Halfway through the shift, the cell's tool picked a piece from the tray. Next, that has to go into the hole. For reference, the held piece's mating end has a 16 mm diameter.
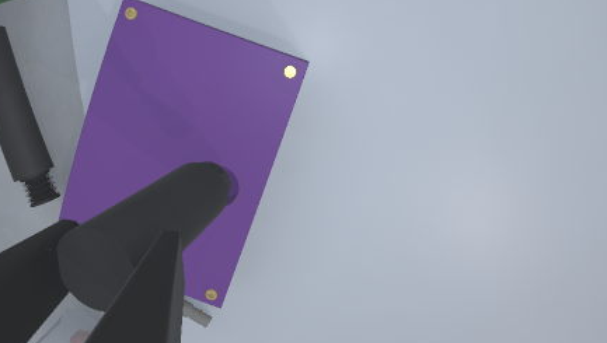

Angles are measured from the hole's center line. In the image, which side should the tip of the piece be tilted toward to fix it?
Left
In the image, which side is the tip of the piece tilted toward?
Right
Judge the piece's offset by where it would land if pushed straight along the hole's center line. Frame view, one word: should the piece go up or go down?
down
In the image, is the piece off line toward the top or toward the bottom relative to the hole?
Toward the top
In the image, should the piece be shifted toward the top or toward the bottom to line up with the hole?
Toward the bottom
